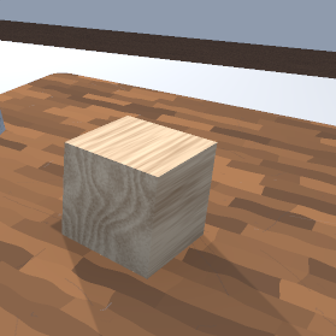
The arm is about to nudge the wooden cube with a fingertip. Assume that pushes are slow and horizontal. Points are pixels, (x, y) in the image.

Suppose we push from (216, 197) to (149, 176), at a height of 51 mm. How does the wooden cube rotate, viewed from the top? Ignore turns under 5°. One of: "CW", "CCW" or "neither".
CW
